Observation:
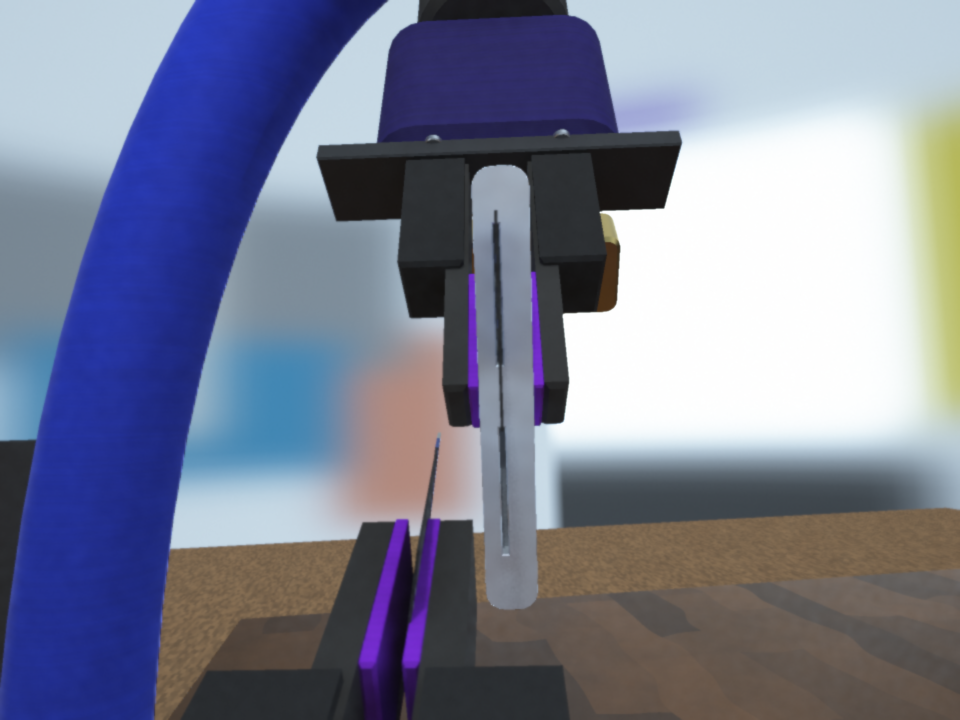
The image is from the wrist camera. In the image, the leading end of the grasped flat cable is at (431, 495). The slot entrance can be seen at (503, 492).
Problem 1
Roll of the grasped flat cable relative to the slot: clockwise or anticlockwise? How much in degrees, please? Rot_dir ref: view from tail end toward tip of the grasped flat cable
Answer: clockwise, 9°
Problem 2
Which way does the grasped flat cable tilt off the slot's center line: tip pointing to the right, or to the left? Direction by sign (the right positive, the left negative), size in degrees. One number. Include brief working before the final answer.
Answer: Tip at (431, 495)
10 mm back along its center line: (428, 514)
If it were straight, that would be at (426, 515)
The difference has a component of 1.9 px to the right
At about 5.19 px/mm, that's 1.9 / 5.19 = 0.4 mm
Its tail end leans asin(0.4 / 10) = 2° that way, so its tip points to the left
Answer: -2
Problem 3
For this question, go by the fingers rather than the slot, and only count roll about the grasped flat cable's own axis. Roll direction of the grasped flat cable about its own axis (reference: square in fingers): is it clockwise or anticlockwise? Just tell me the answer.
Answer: clockwise
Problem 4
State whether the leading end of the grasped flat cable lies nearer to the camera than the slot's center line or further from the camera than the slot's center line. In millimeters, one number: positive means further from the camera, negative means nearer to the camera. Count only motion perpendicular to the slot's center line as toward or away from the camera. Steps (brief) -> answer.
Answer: Tip at (431, 495), slot at (503, 492)
Gap along the axis ≈ 0.7 mm
Pushed straight in, it lands at (432, 494)
Its miss has a component of 10.1 px further from the camera
Scale that way ≈ 4.54 px/mm
Offset = 10.1 / 4.54 = 2.2 mm
Answer: 2.2
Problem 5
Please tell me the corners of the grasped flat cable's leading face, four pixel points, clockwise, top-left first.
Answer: (437, 434), (440, 435), (426, 554), (423, 553)
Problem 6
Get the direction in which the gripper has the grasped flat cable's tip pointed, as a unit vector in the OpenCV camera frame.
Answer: [-0.01, -0.17, 0.99]
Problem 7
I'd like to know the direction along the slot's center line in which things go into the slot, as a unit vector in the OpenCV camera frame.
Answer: [0.03, -0.17, 0.98]
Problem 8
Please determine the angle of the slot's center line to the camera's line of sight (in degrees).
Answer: 22°
